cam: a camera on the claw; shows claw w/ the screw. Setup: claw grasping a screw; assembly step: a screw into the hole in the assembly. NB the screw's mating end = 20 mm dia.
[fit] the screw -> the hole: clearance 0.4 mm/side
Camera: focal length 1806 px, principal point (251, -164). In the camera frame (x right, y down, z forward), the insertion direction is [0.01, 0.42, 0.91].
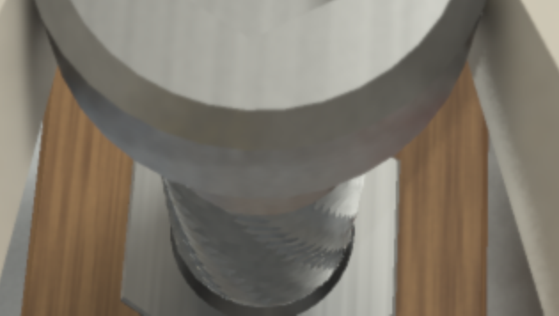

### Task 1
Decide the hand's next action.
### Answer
It's lined up and straight, so guide it straight in.
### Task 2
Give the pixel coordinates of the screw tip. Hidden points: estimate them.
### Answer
(263, 218)
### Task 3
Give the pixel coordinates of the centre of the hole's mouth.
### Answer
(262, 227)
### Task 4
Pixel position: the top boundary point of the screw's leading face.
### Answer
(262, 137)
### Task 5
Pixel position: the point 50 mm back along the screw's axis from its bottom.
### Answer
(261, 83)
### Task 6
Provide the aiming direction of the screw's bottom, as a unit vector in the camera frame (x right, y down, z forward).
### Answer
[0.01, 0.42, 0.91]
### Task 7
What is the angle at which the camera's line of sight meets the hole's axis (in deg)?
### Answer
12.4°
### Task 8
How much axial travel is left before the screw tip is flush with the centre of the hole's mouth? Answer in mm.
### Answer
Can't tell exactly from nearly end-on: roughly 0 to 21 mm. A look from the side would help.
